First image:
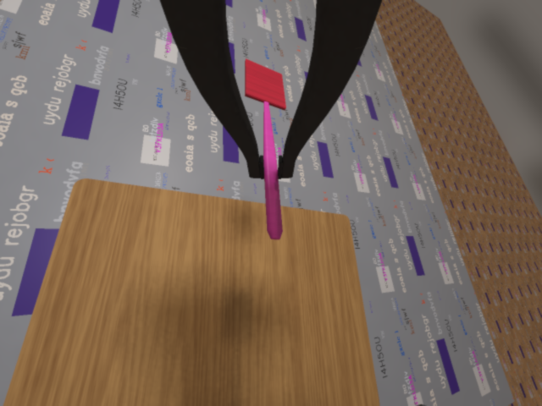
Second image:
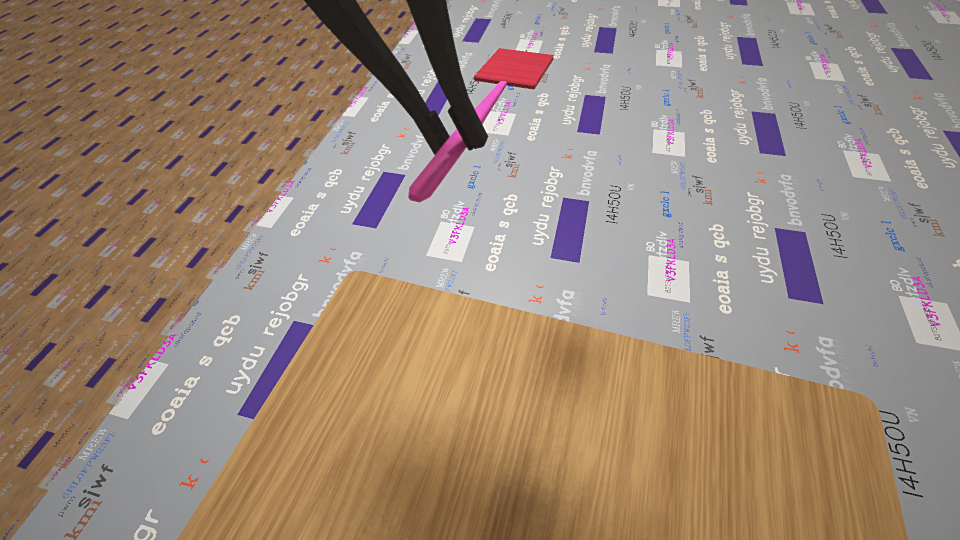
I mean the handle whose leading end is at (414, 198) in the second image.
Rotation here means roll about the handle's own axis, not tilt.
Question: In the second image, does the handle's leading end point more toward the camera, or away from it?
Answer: Toward
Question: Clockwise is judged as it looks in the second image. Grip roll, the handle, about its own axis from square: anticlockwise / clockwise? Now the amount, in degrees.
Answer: Clockwise, 25 degrees
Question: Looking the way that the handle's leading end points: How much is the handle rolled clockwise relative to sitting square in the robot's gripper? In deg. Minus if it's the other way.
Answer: -25
